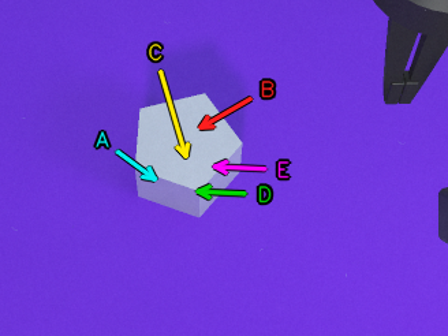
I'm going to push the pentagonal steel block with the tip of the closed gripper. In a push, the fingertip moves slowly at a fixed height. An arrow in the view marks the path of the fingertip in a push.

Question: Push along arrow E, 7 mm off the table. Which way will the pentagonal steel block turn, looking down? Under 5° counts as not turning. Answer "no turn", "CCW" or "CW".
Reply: no turn

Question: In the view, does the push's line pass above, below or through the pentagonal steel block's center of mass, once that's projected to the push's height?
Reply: Through it

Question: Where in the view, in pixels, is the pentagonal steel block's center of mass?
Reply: (184, 155)

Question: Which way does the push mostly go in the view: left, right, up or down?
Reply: left
